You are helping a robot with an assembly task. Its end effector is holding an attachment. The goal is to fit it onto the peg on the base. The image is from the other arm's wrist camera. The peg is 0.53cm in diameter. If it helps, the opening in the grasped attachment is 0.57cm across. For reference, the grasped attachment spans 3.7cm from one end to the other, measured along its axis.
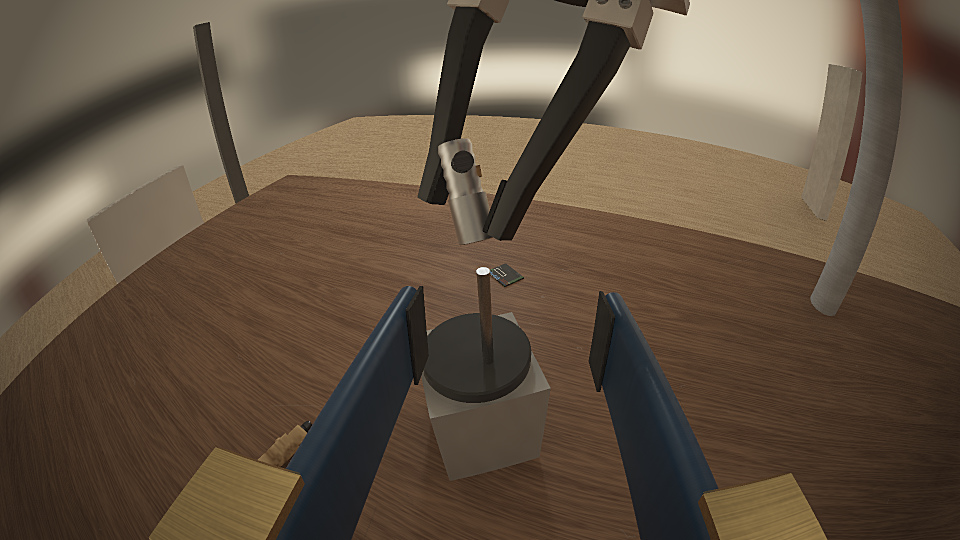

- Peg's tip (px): [483, 271]
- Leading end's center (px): [477, 240]
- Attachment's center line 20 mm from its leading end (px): [464, 188]
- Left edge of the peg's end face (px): [476, 271]
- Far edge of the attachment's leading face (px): [479, 238]
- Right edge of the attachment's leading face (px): [496, 236]
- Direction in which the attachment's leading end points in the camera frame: [0.24, 0.96, 0.15]
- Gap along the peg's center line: 14.8 mm
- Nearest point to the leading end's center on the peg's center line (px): [481, 238]
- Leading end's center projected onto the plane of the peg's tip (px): [479, 273]

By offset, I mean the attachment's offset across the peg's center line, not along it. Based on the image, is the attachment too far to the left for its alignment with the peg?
Yes

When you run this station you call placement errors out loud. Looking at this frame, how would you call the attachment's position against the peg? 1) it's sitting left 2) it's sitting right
1

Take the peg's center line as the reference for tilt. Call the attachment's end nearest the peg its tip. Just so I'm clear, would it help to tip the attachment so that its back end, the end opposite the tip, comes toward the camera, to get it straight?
Yes

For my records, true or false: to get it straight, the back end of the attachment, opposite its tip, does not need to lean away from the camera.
True

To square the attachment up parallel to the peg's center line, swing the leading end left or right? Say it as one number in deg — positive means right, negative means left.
-10

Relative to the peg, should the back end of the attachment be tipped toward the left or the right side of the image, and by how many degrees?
Toward the right side, 10 degrees

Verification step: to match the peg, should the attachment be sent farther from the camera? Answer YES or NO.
YES

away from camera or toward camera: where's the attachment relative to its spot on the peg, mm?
toward camera, 1.4 mm
